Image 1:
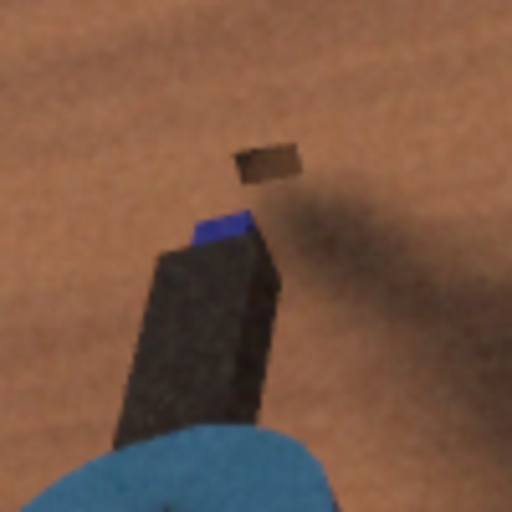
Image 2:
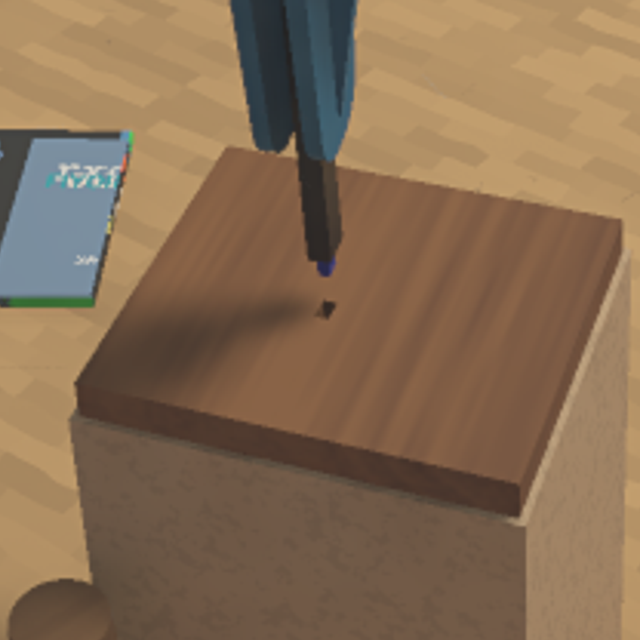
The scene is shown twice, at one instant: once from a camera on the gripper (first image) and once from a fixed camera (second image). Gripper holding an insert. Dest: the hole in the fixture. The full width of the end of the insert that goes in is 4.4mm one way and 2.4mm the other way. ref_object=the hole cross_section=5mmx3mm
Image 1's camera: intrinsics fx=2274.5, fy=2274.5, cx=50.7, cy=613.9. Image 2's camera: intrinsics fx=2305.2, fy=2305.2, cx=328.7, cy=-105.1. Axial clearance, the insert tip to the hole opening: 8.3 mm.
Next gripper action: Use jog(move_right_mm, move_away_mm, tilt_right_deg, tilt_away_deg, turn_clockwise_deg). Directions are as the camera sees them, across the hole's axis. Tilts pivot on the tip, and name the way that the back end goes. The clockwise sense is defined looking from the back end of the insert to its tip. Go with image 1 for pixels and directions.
jog(2.0, -1.1, 0, -2, 4)
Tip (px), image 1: [228, 228]
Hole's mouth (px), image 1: [268, 163]
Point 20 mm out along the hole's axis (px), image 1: [238, 310]
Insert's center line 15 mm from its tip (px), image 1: [203, 350]
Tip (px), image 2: [327, 269]
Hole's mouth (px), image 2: [325, 309]
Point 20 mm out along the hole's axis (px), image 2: [320, 229]
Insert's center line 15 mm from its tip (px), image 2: [321, 208]
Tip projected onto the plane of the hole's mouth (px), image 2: [329, 302]
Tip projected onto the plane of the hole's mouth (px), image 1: [240, 170]

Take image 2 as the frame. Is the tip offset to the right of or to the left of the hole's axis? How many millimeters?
0.8 mm right

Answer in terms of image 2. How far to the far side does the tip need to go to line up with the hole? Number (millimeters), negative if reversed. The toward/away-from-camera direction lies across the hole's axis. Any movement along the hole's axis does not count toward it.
-2.1

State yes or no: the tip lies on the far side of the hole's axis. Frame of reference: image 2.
Yes
